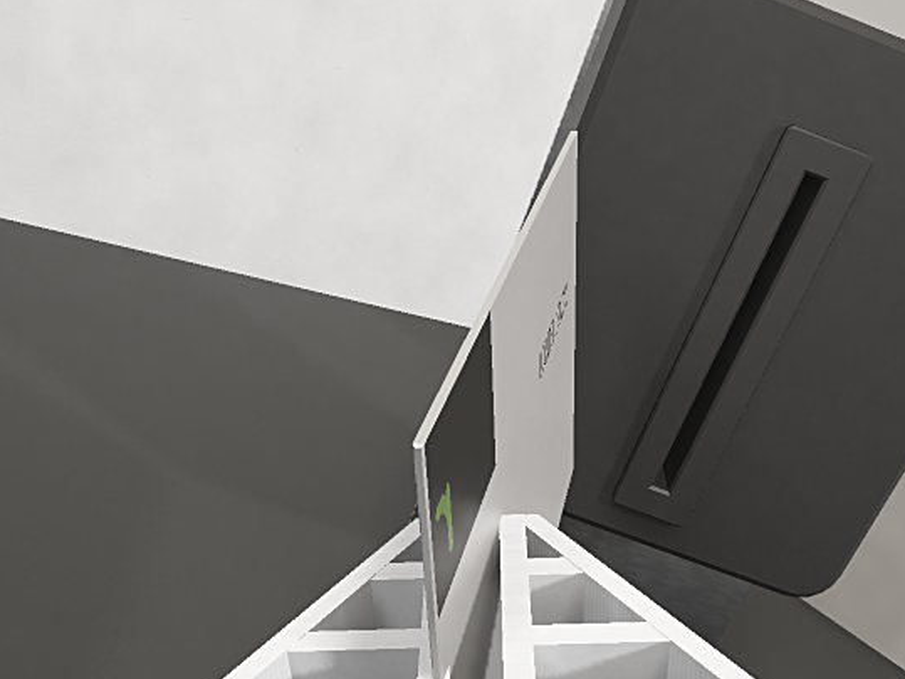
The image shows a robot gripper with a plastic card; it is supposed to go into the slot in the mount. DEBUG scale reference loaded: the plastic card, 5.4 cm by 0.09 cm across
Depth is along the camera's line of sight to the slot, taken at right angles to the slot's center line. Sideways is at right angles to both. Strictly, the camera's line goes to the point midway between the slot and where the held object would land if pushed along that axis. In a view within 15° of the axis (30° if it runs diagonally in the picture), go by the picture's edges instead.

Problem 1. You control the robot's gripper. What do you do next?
Tilt the plastic card's back end 11° right and 5° closer to the camera, pivoting on its tip. Turn it 21° clockwise, as seen from its back end. Shift the plastic card 22.2 mm right and 17.3 mm farther from the camera. Then guide it straight in.
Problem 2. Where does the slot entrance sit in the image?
(732, 345)
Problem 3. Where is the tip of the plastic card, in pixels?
(572, 316)
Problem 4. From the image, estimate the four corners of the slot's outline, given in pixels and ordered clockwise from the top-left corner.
(806, 174), (824, 181), (668, 492), (652, 486)
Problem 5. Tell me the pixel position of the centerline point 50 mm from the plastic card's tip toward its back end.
(513, 492)
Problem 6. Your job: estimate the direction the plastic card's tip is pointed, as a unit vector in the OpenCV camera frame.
[0.23, -0.57, 0.79]
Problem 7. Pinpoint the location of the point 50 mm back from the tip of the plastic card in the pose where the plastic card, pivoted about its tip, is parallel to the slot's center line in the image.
(578, 435)
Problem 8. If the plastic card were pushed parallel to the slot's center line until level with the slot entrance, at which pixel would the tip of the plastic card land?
(571, 292)
